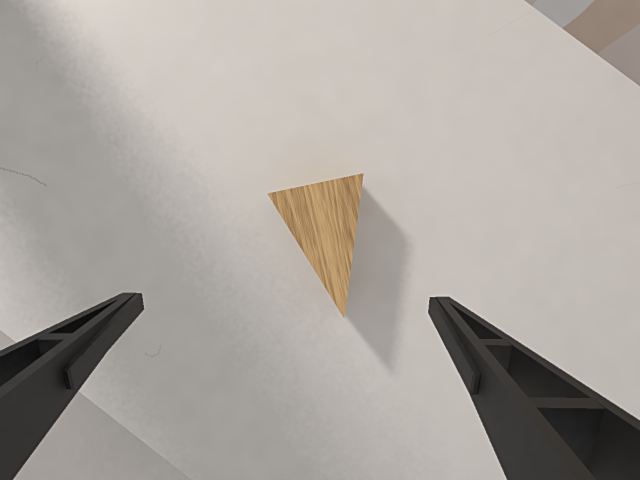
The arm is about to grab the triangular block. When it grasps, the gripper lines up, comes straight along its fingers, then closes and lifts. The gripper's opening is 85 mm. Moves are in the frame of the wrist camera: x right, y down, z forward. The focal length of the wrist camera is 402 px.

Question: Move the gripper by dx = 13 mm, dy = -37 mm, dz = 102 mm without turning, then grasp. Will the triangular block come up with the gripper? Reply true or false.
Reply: true

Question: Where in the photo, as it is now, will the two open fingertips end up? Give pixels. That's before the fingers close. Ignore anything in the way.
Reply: (249, 206) and (402, 208)
